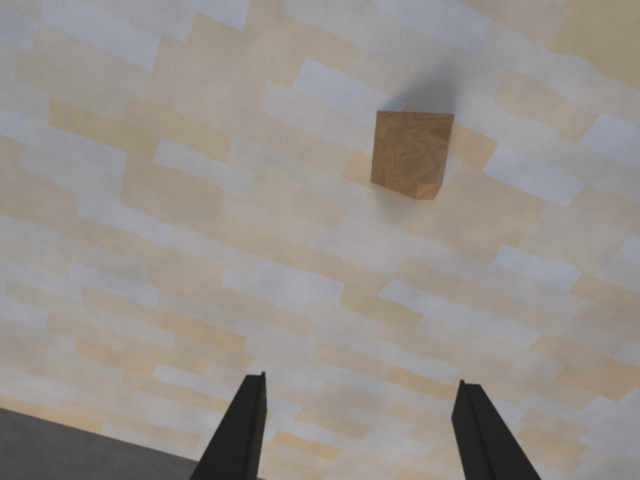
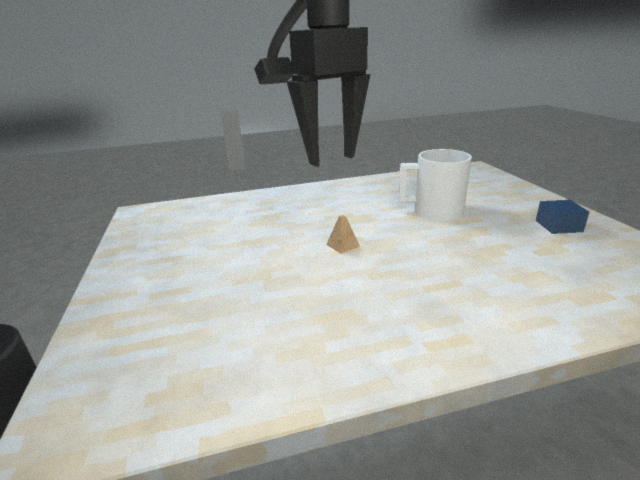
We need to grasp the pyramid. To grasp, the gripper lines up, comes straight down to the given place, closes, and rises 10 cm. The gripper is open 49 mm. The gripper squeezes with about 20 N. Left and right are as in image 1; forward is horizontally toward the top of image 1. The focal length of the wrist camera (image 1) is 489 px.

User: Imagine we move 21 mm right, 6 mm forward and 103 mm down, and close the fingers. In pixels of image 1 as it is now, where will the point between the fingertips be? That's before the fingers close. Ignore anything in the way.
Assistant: (400, 197)

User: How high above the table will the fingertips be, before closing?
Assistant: 32 mm

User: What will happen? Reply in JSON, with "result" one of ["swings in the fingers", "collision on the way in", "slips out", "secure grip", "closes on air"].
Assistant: {"result": "secure grip"}

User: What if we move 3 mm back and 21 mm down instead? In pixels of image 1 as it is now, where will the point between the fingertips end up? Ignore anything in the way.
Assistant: (357, 346)

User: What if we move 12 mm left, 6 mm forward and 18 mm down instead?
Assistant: (318, 329)

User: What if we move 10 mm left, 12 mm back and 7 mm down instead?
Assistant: (323, 403)
